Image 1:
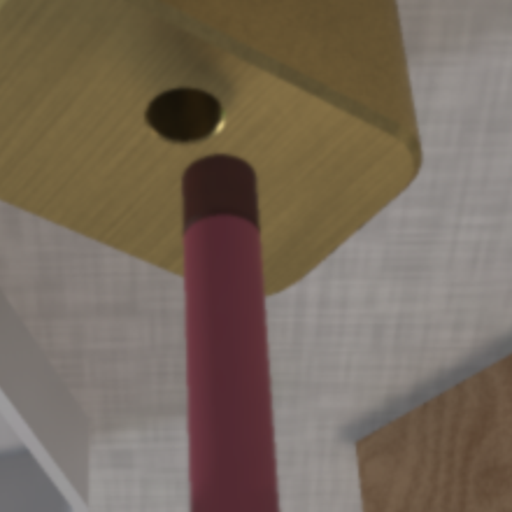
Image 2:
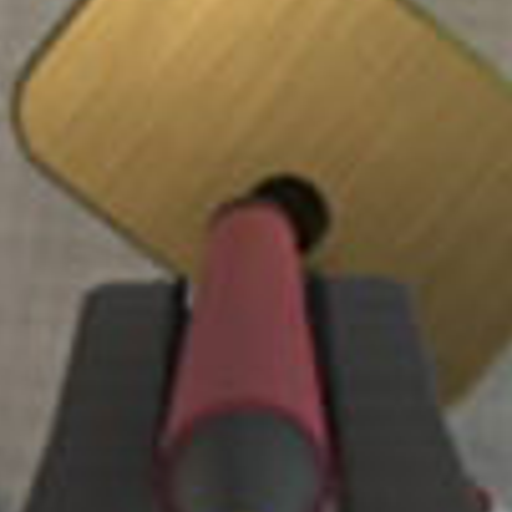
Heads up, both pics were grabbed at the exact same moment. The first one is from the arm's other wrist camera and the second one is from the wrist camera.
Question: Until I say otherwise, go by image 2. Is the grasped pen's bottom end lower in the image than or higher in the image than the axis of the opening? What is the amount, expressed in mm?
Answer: 0 mm
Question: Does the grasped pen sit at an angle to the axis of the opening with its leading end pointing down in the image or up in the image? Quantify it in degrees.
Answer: 0.9° down
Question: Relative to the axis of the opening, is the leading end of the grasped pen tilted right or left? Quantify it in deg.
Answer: 0.3° right
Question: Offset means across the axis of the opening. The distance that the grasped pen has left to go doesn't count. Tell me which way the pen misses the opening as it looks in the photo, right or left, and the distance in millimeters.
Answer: Left, 3 millimeters
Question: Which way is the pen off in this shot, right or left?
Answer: It's off to the left.
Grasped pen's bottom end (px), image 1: [218, 172]
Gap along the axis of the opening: 9 mm
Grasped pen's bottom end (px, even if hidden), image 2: [249, 236]
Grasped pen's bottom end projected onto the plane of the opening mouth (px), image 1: [216, 112]
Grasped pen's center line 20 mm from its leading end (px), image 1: [226, 326]
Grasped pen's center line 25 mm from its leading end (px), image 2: [248, 281]
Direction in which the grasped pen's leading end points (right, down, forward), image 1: [-0.03, -0.73, 0.69]
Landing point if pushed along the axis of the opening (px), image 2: [249, 222]
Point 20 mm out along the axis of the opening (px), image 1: [187, 256]
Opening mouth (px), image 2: [285, 218]
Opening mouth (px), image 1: [184, 116]
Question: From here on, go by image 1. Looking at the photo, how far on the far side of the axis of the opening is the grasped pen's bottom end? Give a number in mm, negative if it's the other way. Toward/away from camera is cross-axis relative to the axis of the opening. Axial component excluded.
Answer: -1
